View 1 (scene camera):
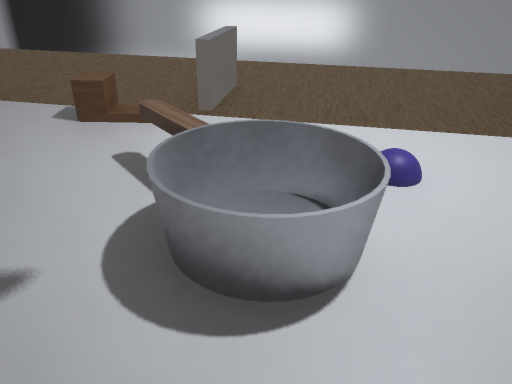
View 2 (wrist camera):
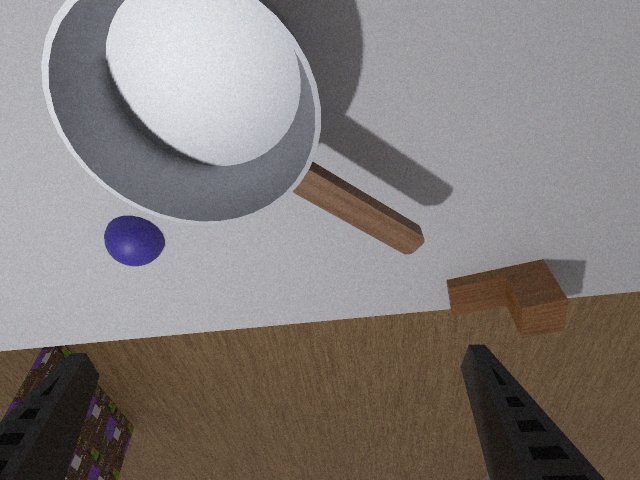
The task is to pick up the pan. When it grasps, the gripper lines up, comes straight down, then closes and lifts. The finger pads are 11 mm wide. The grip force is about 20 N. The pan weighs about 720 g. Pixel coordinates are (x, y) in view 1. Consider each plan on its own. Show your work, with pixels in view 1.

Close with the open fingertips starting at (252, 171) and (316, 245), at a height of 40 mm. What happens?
Way in: a finger hits the pan at (315, 211).
Answer: A finger hits the pan on the way in.

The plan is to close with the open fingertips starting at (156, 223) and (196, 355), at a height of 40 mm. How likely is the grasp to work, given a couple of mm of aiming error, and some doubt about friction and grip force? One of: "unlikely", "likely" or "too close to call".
Way in: a finger hits the pan at (160, 181).
Answer: unlikely
